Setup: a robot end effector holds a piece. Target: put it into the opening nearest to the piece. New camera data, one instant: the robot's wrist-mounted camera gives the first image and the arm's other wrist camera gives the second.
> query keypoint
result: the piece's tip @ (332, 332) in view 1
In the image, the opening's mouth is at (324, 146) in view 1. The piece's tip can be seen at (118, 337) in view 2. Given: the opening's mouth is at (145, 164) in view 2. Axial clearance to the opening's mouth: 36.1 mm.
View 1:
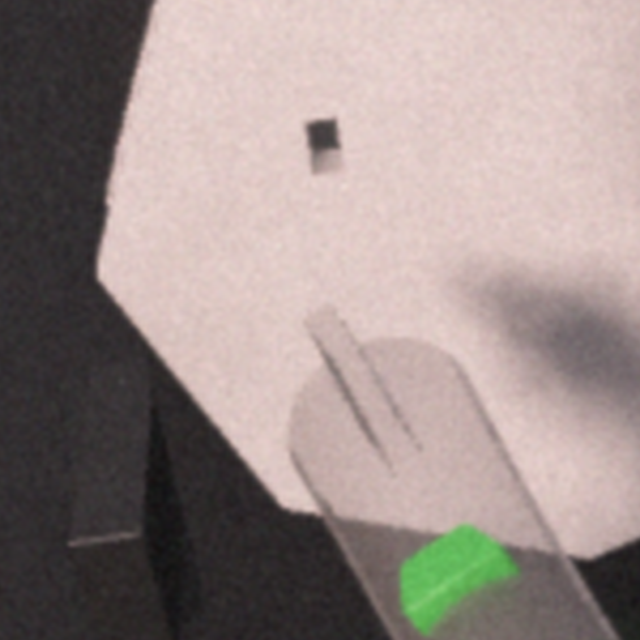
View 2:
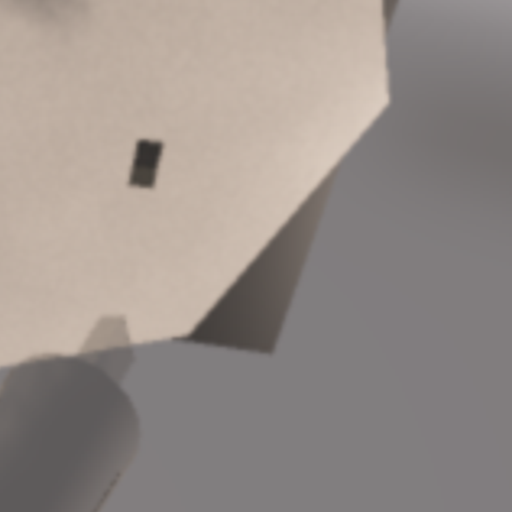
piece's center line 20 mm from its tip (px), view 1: (399, 453)
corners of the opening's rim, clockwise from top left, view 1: (304, 121), (336, 117), (343, 171), (312, 175)

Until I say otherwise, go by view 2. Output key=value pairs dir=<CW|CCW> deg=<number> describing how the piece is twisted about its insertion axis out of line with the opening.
dir=CCW deg=23
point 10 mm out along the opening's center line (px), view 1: (326, 194)
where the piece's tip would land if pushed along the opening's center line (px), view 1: (322, 137)

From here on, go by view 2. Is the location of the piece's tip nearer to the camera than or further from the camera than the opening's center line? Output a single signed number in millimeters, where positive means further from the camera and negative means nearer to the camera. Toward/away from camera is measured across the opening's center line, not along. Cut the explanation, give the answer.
1.2

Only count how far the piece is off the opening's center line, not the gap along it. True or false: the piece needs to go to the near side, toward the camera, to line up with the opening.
True

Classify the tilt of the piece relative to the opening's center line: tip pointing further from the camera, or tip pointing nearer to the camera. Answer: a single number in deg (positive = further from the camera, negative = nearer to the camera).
-1

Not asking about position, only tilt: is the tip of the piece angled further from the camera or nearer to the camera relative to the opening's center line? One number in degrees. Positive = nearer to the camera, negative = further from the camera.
1
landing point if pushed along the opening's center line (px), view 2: (144, 172)
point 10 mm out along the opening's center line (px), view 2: (139, 205)
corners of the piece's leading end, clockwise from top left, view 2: (101, 314), (124, 313), (134, 358), (111, 359)

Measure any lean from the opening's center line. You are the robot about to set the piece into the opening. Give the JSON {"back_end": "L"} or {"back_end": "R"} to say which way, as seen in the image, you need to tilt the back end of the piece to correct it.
{"back_end": "R"}

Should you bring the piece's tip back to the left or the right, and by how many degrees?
The left, 14°
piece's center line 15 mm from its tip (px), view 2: (70, 416)

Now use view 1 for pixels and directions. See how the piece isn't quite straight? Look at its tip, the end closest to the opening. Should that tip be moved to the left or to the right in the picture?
Right

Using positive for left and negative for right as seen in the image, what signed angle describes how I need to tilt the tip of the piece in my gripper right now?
-14°
